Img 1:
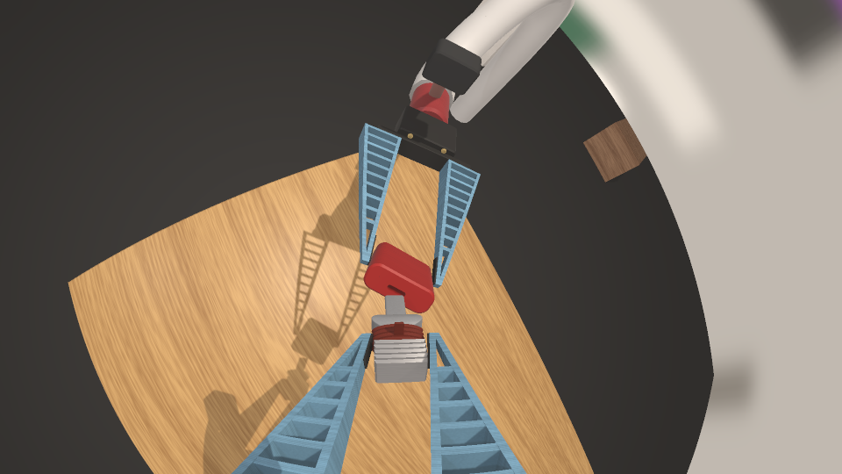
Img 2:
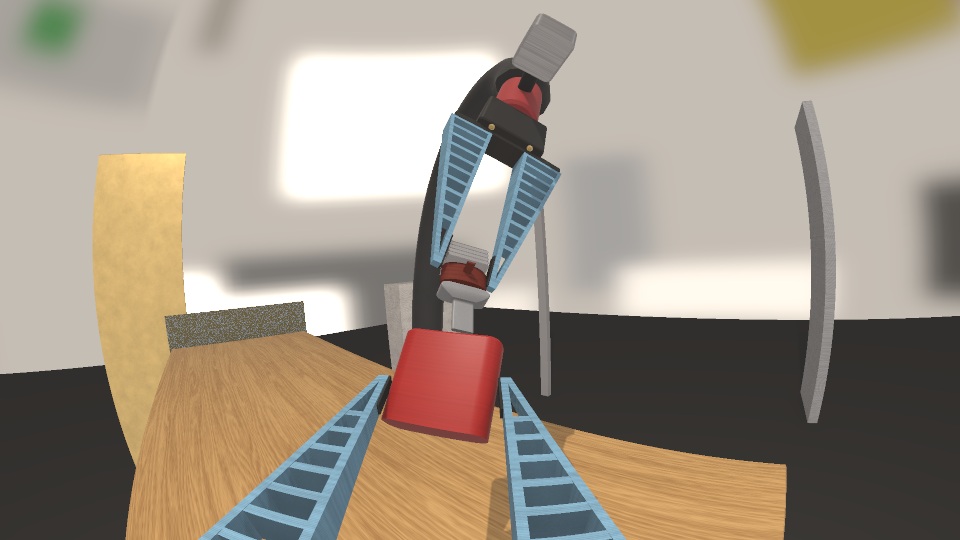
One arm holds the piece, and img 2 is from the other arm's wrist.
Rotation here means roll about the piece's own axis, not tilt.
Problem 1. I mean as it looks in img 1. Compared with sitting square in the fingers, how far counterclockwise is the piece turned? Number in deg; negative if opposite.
-7
